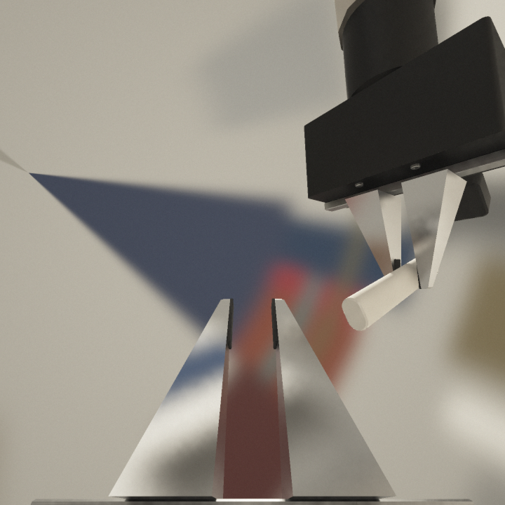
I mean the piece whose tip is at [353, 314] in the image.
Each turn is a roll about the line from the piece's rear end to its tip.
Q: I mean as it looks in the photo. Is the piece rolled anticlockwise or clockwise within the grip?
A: Anticlockwise
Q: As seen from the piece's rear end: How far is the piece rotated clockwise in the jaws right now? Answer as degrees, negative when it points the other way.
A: 13
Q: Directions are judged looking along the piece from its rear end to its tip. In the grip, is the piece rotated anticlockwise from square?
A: No
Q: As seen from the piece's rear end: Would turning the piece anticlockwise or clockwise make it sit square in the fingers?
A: Anticlockwise
